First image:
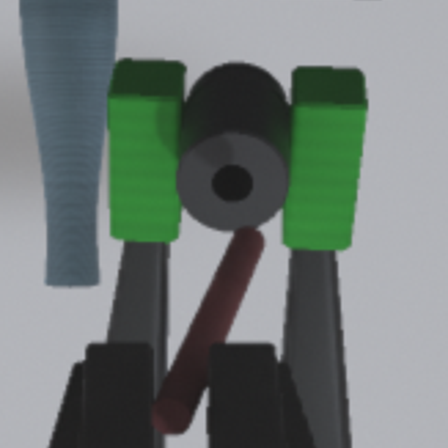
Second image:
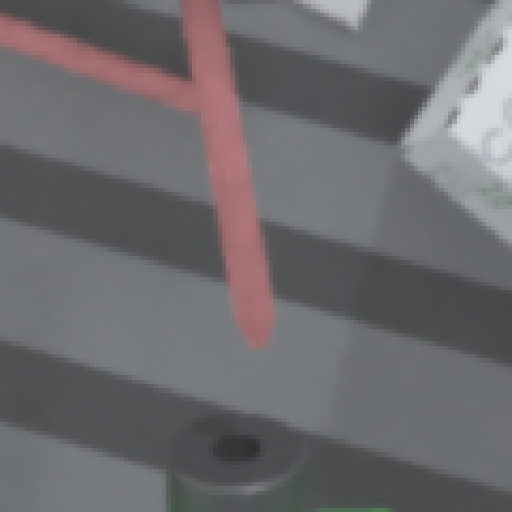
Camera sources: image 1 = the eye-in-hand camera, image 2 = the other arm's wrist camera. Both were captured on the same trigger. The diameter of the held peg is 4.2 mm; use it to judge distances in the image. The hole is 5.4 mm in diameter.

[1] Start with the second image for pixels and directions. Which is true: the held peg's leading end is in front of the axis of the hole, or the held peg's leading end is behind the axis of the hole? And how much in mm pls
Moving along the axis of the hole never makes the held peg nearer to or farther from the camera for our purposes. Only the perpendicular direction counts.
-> in front, 1.0 mm
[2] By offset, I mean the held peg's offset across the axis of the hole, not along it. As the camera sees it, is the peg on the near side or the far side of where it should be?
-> the near side
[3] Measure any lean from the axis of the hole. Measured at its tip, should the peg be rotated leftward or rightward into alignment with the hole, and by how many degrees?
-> Leftward, 10°
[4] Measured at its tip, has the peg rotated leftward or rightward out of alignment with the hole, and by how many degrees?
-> Rightward, 10°
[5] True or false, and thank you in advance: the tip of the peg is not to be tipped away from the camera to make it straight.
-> False
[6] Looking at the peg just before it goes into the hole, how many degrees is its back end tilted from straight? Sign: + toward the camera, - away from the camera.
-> -5°
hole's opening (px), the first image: [232, 183]
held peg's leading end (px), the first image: [252, 233]
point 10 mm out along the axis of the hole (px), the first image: [230, 221]
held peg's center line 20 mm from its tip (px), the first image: [219, 306]
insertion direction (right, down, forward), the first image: [0.07, -0.61, 0.79]
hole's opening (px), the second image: [235, 448]
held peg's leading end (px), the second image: [260, 343]
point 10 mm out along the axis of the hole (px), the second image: [233, 348]
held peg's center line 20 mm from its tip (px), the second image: [225, 144]
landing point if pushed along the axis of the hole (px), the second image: [262, 453]
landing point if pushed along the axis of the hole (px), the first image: [253, 192]
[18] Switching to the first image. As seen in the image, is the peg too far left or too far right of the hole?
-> Too far right
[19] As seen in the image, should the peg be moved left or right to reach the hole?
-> Left
